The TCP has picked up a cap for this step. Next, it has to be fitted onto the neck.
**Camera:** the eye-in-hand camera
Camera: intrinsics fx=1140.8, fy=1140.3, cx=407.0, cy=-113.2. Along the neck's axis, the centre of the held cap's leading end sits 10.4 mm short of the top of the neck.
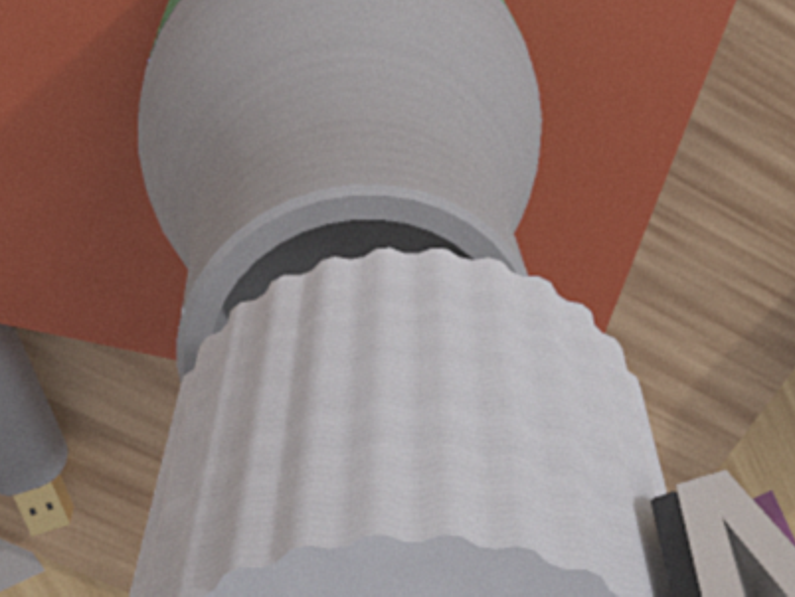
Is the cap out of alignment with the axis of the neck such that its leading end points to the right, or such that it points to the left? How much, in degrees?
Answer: right, 6°
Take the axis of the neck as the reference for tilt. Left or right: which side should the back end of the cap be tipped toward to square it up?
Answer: Right
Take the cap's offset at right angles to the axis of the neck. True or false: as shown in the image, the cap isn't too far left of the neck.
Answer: True
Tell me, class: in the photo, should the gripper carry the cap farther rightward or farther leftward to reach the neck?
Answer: It should carry it farther leftward.
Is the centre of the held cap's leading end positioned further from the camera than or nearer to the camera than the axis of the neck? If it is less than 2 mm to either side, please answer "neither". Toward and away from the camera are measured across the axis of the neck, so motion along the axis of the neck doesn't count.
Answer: further
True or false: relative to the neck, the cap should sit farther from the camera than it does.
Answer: False
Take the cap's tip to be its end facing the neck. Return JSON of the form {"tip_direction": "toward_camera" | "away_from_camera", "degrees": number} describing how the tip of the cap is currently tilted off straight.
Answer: {"tip_direction": "toward_camera", "degrees": 6}
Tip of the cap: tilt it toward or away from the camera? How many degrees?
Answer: Away, 6°
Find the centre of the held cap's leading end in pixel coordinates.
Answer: [410, 442]
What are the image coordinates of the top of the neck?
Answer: [361, 354]
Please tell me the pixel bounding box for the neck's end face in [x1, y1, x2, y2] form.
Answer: [185, 196, 534, 501]
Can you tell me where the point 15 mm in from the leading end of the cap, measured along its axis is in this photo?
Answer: [410, 590]
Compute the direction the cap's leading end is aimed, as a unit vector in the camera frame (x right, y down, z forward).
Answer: [0.00, -0.35, 0.94]
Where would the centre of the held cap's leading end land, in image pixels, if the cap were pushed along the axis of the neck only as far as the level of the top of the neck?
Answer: [400, 370]
